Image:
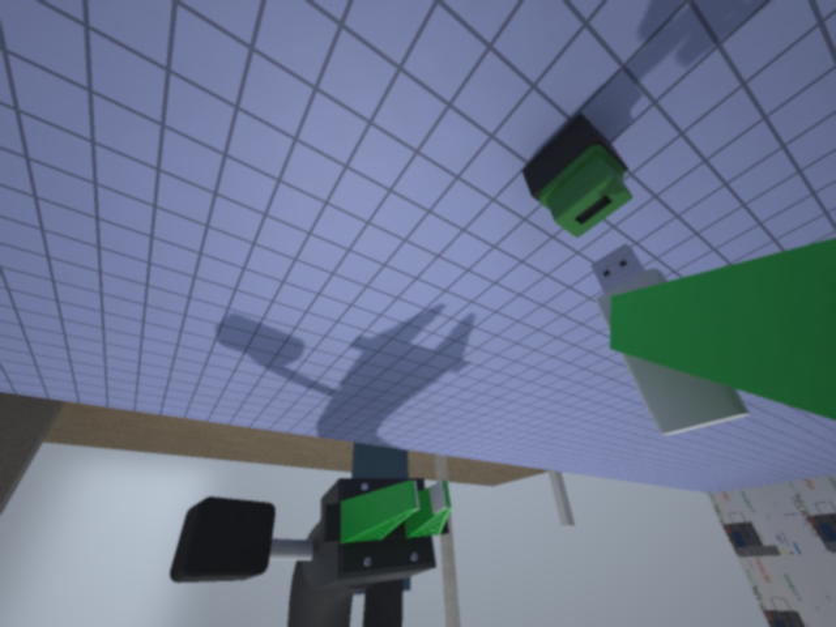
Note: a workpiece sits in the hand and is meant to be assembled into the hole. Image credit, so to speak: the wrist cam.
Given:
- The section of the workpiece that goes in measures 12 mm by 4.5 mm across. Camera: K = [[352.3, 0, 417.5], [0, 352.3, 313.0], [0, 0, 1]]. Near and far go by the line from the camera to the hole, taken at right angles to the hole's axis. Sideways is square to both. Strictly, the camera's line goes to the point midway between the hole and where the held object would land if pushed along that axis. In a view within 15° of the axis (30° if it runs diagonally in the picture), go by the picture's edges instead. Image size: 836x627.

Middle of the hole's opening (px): [592, 210]
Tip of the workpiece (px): [610, 256]
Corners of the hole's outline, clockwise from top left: [573, 219], [605, 194], [613, 201], [581, 225]
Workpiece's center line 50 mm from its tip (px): [695, 411]
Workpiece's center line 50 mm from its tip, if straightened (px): [686, 406]
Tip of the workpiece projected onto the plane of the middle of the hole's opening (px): [588, 213]
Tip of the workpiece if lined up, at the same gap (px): [615, 253]
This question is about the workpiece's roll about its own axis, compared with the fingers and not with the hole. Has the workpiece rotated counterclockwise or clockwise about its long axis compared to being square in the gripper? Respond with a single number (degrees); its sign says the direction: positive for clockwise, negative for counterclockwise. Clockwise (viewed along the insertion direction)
+19.8
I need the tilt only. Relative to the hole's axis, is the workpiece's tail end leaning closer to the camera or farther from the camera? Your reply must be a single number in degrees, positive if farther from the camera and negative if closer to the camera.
+8.4
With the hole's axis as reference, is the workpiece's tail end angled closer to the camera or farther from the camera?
Farther
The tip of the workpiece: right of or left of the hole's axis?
Left
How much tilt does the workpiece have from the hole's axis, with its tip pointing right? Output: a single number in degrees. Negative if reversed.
-1.5
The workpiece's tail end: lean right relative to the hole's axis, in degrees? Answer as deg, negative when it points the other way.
+1.5
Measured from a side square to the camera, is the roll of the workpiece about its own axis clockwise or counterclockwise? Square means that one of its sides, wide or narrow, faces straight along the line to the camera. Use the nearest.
Counterclockwise
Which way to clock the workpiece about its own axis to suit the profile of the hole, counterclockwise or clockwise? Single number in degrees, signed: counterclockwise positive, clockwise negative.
+1.2
